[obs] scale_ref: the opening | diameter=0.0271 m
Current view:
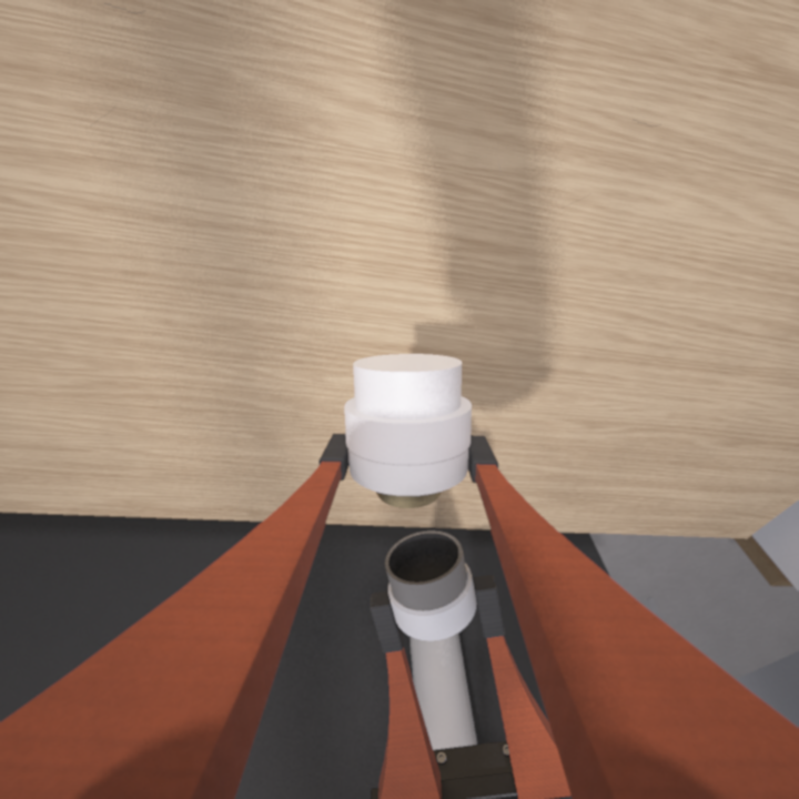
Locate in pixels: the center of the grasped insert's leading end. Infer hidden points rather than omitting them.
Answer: x=408, y=491
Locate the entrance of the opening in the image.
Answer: x=423, y=555
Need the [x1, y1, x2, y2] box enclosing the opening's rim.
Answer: [388, 533, 459, 582]
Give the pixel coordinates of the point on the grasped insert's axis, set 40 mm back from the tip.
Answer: x=407, y=383
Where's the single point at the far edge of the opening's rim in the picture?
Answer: x=418, y=534
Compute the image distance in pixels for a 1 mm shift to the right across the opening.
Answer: 2.7
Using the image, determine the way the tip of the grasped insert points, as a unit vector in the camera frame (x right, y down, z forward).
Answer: [0.01, 0.97, 0.26]
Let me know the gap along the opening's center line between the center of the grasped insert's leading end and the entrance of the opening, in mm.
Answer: 26.9 mm
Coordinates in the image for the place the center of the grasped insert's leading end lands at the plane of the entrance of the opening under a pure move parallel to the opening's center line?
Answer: x=423, y=553
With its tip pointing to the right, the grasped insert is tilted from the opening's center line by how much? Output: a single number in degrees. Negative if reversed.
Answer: -11
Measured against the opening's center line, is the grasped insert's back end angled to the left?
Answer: no
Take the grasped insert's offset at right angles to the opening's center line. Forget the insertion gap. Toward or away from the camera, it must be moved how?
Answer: Toward the camera
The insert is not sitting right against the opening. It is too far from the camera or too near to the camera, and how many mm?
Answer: Too far from the camera, by 1.0 mm.
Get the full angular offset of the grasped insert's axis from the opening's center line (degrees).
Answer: 11 deg
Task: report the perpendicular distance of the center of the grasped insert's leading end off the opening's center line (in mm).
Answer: 1.0 mm
